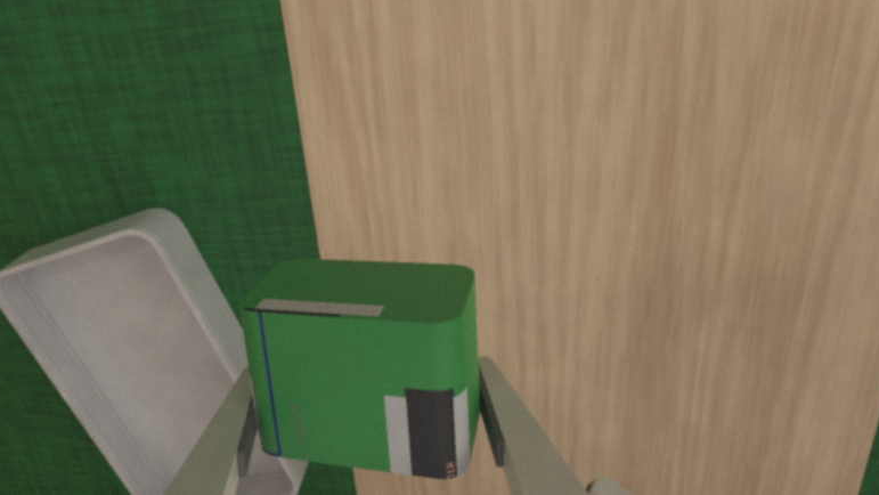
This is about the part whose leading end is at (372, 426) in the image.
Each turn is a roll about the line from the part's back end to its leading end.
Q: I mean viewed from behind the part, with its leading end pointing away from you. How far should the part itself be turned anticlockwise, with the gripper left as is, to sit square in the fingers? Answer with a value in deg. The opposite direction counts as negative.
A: +17.8
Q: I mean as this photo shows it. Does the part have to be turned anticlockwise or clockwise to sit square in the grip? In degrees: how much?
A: anticlockwise, 17.8 deg
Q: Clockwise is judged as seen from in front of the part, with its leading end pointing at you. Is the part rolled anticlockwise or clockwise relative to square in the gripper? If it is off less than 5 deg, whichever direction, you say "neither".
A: anticlockwise
